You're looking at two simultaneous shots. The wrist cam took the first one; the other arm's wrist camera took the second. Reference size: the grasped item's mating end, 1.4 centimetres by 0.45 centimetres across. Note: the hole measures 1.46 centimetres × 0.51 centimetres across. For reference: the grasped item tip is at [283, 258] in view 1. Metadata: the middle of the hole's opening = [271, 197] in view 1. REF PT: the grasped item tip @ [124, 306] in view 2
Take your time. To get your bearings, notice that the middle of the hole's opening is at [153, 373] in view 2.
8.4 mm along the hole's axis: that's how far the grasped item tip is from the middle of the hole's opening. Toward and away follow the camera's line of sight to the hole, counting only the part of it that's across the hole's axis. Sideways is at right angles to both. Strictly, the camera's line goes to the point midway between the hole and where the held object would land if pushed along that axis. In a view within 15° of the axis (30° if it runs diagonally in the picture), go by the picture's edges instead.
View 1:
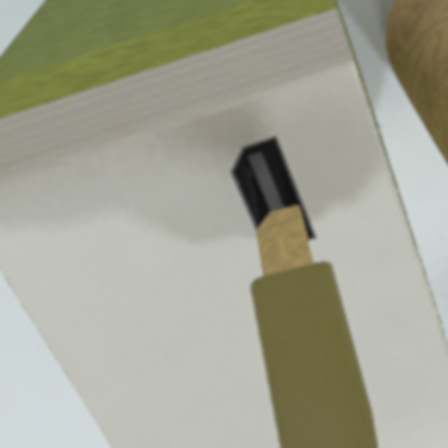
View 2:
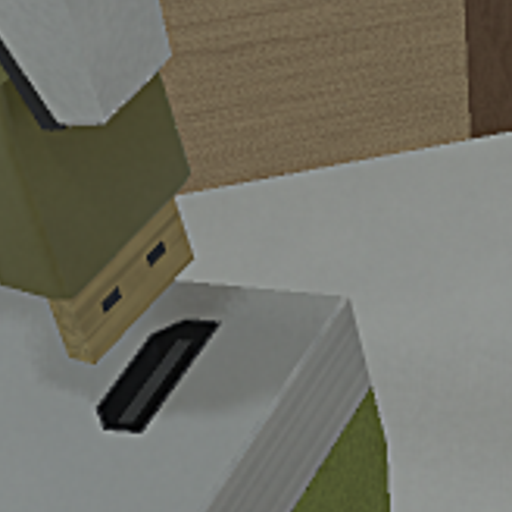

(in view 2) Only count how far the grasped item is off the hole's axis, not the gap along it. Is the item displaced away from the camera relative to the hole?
No
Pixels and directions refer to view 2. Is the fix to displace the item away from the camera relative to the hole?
Yes
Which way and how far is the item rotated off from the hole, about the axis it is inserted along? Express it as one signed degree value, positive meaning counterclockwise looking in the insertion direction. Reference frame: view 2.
-10°
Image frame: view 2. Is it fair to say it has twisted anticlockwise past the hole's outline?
No
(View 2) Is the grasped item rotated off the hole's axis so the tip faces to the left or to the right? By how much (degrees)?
1 deg right
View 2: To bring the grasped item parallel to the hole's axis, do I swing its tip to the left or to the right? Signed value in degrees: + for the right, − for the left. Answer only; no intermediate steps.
-1
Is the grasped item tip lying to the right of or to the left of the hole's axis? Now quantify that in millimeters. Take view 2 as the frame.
0.6 mm left
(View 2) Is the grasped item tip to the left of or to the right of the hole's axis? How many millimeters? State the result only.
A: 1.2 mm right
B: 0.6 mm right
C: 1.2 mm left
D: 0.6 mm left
D
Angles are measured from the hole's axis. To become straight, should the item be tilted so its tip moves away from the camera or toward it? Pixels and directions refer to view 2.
It should be tilted so its tip moves toward the camera.
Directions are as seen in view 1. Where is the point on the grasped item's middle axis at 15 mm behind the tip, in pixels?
[311, 380]
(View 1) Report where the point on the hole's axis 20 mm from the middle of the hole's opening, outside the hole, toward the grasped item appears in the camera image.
[296, 339]
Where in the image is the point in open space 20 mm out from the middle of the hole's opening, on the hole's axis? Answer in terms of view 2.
[97, 193]
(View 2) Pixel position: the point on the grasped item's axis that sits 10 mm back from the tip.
[95, 220]
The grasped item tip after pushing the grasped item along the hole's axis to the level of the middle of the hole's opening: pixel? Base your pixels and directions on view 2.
[147, 380]
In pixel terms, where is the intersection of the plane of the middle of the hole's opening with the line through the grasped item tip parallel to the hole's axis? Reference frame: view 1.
[273, 203]
